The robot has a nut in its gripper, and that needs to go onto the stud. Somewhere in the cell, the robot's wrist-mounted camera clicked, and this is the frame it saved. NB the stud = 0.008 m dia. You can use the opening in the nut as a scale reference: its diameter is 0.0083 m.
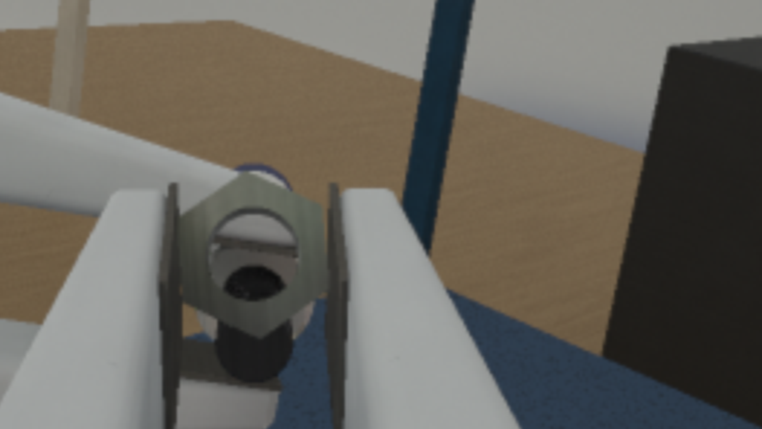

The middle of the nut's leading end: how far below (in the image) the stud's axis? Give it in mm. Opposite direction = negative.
-10
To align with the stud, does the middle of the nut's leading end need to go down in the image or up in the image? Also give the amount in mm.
Down, 10 mm
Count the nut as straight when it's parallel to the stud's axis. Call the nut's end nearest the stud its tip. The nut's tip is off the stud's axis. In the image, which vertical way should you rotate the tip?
Up
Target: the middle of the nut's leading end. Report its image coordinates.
(253,258)
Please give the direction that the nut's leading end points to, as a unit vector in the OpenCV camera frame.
[-0.05, 0.16, 0.99]
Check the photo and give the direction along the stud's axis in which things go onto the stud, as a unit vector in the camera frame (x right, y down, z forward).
[-0.06, -0.09, 0.99]
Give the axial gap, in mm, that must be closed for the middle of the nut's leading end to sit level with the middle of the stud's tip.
Unclear when looking along the axis: probably 0 to 14 mm. A side view would help.
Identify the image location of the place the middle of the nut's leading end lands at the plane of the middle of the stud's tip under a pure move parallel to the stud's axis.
(253,244)
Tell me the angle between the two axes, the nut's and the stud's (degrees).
14 degrees
